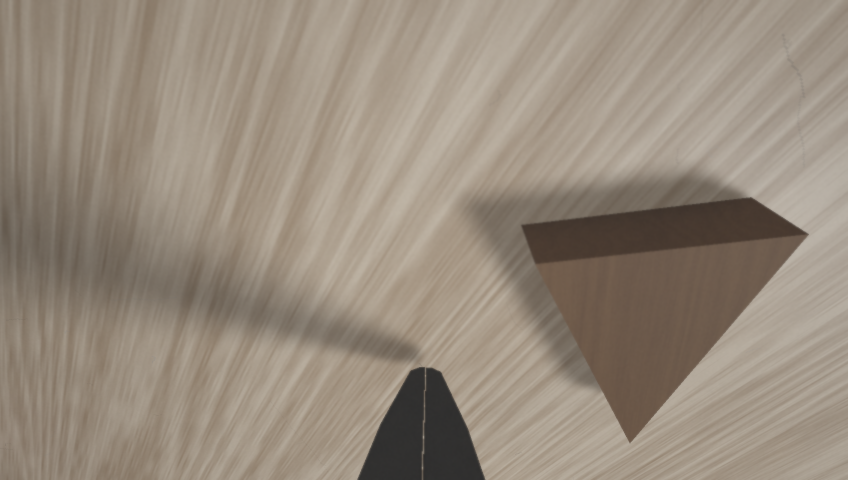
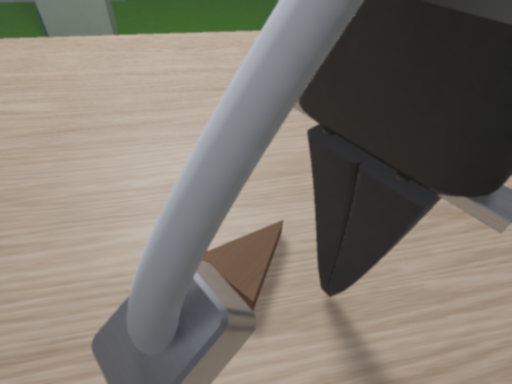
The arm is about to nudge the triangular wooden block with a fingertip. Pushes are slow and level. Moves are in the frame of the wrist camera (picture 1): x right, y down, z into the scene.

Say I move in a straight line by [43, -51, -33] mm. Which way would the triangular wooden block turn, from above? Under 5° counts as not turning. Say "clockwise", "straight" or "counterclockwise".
clockwise
